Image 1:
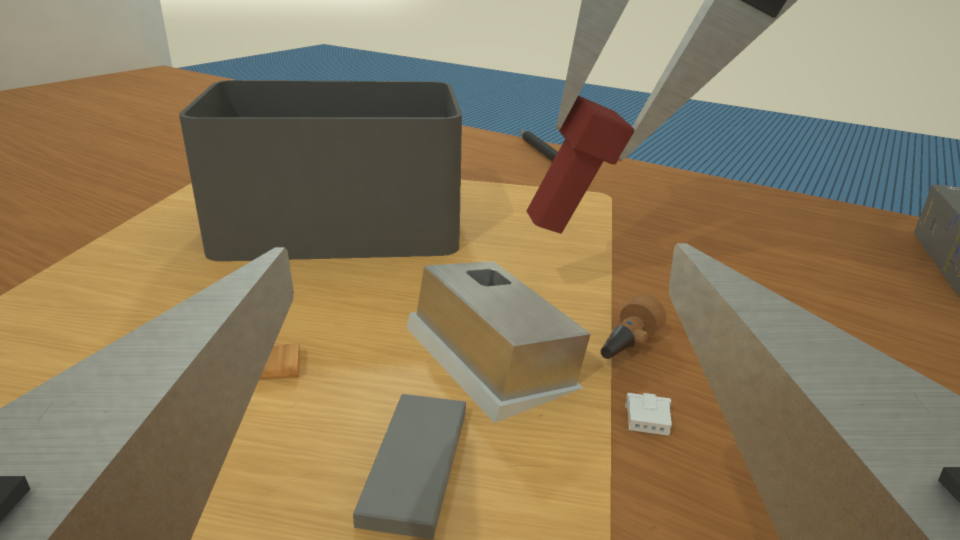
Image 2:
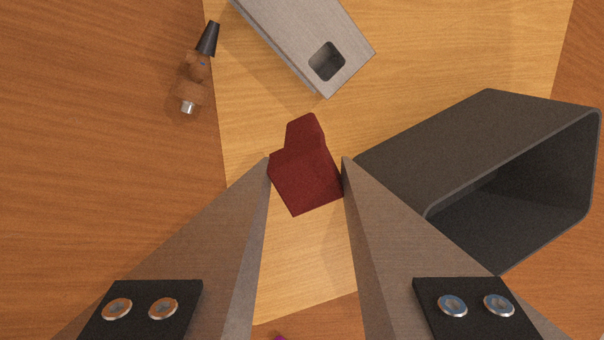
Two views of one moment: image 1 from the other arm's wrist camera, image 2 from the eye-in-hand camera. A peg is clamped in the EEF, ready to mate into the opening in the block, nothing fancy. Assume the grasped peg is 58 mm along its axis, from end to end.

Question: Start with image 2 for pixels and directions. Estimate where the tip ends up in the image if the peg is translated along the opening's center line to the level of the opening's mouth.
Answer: [295, 115]
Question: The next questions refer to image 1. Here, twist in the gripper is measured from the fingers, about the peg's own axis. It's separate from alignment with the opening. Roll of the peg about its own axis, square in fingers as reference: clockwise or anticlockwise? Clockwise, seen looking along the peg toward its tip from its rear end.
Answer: anticlockwise
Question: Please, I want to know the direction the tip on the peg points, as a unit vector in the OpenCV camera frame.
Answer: [-0.42, 0.80, 0.43]
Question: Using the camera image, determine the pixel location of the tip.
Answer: [544, 221]
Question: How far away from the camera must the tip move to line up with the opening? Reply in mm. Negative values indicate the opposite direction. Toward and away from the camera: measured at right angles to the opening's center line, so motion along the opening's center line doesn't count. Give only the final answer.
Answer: -28.1
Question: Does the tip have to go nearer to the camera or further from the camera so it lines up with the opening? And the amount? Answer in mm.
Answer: nearer, 28.1 mm
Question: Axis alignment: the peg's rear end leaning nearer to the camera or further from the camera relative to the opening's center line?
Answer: nearer
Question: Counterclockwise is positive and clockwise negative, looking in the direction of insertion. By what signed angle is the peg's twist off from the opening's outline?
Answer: -16°
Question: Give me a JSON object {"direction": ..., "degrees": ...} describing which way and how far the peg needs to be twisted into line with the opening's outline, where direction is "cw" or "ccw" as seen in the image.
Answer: {"direction": "ccw", "degrees": 16}
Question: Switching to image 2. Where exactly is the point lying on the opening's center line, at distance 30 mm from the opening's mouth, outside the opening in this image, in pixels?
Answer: [347, 76]
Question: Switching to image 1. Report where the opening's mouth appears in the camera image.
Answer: [488, 277]
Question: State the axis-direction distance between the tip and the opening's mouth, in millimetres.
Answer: 22.2 mm
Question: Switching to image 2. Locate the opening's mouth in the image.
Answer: [327, 62]
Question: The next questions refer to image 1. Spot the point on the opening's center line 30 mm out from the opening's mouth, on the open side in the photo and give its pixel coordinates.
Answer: [501, 214]
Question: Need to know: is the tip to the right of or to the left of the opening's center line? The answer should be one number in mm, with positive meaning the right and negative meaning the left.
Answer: 19.4
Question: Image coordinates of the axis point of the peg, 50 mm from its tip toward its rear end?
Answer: [596, 127]
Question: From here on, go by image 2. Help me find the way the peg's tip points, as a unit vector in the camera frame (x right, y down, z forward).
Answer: [0.00, -0.45, 0.89]
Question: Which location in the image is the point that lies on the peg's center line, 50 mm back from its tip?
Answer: [306, 175]
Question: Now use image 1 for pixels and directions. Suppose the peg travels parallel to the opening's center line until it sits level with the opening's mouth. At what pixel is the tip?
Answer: [534, 264]
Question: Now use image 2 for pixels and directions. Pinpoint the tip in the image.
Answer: [305, 130]
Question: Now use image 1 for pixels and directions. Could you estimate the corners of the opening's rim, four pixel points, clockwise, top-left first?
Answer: [463, 270], [493, 268], [513, 283], [483, 286]
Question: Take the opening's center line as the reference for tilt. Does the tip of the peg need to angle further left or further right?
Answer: Further right
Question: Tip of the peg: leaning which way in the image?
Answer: Left
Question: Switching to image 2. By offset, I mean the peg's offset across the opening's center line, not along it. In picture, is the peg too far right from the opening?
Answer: No
